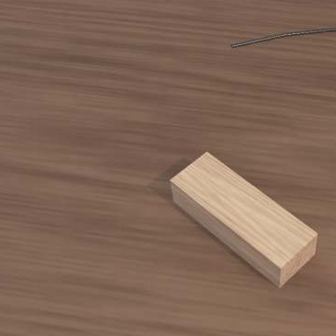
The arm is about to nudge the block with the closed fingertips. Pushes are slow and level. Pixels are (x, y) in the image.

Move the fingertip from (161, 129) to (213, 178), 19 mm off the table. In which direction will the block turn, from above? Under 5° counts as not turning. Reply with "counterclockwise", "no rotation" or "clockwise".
no rotation
